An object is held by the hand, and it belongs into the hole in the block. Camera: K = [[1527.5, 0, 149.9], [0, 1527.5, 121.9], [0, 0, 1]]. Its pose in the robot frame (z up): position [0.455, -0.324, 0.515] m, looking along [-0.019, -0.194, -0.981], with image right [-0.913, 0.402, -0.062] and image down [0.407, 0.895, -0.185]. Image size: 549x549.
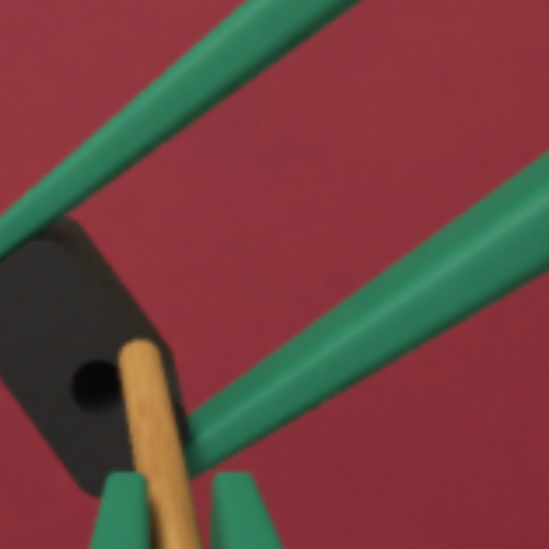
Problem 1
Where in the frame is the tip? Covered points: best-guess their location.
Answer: (139,358)

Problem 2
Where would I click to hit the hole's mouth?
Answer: (98,387)

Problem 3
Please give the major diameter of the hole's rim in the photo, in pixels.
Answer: 56 px

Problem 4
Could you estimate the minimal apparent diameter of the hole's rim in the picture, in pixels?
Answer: 55 px

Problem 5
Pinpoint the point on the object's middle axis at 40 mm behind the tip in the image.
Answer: (168,507)

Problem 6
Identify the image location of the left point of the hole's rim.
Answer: (70,387)

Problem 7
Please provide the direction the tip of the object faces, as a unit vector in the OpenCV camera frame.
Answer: [-0.09, -0.27, 0.96]

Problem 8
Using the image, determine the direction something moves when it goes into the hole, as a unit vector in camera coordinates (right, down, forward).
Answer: [-0.02, 0.01, 1.00]

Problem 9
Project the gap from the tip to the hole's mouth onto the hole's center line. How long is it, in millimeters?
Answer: Can't tell exactly when looking along the axis: roughly 0 to 9 mm. A look from the side would settle it.

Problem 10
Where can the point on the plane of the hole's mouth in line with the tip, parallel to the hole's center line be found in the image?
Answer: (139,356)

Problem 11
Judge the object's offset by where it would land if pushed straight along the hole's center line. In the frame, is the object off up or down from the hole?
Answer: up

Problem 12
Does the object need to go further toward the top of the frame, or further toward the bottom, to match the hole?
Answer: Further toward the bottom

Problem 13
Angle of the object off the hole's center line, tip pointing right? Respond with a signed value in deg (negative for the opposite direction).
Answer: -4

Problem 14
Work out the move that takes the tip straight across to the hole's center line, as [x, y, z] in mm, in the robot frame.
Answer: [6.8, 1.5, -0.3]

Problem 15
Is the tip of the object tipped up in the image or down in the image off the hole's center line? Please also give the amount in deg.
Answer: up, 16°

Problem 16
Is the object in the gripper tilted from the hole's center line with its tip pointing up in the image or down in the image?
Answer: up

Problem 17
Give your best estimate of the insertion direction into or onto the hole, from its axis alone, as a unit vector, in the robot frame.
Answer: [0.00, -0.20, -0.98]

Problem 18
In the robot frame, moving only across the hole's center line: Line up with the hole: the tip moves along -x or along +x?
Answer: +x

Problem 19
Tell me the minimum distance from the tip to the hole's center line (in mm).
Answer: 7.0 mm
